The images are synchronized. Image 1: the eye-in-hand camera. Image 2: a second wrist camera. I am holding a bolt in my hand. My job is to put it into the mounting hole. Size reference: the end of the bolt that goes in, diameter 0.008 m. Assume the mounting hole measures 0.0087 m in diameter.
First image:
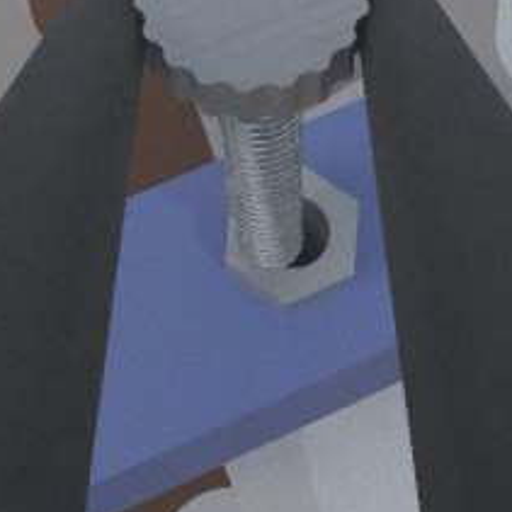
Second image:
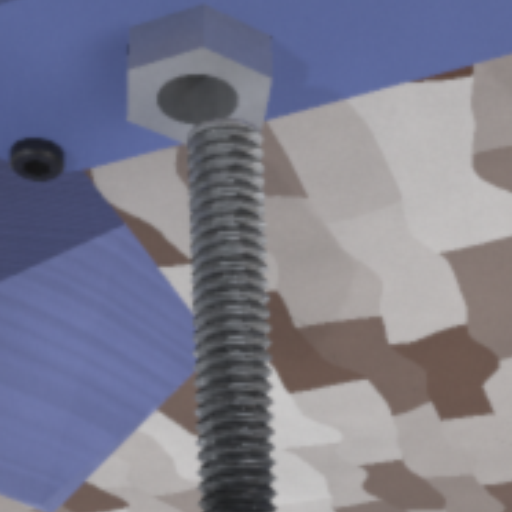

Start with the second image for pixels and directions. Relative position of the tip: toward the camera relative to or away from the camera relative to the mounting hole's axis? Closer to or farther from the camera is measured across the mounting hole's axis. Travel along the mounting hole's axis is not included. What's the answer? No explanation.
toward

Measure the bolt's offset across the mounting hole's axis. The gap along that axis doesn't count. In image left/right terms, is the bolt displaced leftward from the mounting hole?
No

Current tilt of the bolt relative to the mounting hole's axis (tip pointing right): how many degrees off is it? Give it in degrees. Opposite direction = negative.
-2

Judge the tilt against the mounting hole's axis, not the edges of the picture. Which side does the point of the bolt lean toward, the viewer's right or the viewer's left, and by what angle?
The viewer's left, 2°

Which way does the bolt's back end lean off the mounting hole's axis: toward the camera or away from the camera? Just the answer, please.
away
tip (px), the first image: (268,238)
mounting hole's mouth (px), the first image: (292,231)
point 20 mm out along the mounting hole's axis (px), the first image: (297,179)
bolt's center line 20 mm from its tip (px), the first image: (263,159)
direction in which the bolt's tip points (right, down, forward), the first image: [0.04, 0.53, 0.85]
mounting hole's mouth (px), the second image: (197,100)
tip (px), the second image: (224,134)
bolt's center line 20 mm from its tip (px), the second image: (231,322)
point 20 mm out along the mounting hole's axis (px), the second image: (195,270)
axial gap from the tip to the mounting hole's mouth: 5.9 mm
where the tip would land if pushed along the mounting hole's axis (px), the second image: (224,85)
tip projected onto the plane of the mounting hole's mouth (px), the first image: (267,252)
